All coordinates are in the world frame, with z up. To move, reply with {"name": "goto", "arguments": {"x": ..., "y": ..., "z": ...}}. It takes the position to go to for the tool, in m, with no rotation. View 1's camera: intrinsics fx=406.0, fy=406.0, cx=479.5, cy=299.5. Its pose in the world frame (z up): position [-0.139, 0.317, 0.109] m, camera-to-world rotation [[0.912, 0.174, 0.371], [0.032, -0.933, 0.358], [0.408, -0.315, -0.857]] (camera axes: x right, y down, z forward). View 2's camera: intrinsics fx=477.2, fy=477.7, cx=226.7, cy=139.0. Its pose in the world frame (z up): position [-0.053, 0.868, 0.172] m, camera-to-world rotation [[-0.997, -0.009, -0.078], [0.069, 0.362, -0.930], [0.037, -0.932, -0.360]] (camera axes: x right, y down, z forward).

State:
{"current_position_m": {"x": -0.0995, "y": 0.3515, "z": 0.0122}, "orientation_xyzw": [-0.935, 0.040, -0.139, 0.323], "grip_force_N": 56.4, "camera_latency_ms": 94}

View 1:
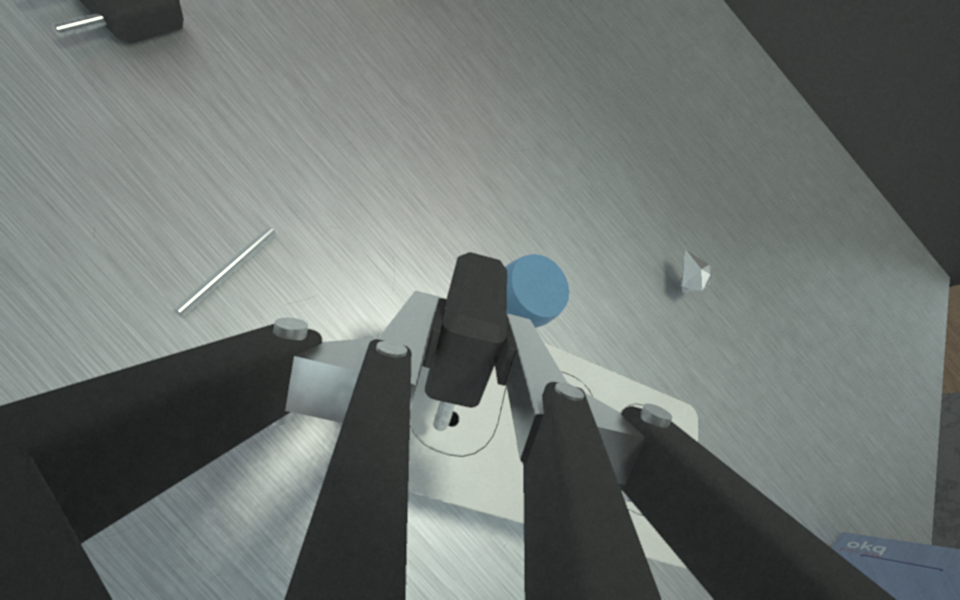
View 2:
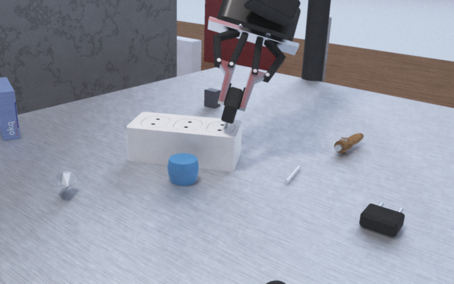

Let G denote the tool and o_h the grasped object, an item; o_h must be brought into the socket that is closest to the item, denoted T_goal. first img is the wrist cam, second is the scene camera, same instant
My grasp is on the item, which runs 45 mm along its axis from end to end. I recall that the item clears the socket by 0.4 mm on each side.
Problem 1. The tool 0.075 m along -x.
{"name": "goto", "arguments": {"x": -0.1745, "y": 0.3515, "z": 0.0122}}
